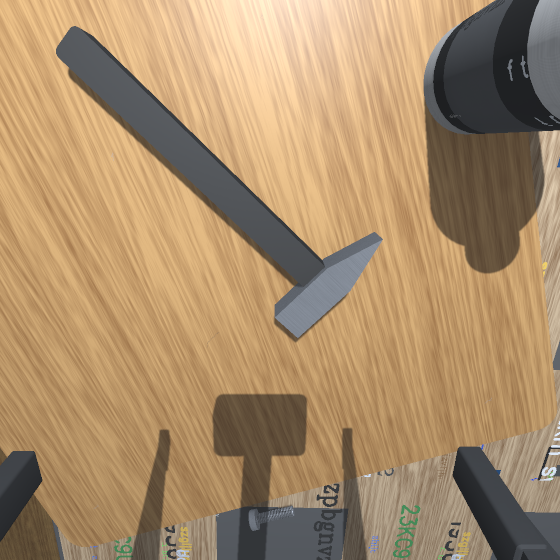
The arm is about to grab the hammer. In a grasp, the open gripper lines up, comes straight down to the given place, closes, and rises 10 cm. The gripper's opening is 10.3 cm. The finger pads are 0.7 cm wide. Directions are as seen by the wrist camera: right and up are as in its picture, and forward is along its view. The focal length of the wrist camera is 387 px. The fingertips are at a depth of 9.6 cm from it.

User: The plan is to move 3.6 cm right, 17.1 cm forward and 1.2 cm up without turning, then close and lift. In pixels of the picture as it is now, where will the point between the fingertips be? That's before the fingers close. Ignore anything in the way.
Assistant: (320, 329)

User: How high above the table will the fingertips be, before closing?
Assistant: 0.6 cm

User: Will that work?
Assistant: No

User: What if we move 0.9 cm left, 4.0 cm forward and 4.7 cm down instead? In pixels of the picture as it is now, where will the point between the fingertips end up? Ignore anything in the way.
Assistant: (231, 544)

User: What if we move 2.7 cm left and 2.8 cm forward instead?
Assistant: (172, 422)

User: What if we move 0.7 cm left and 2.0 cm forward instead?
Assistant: (229, 431)
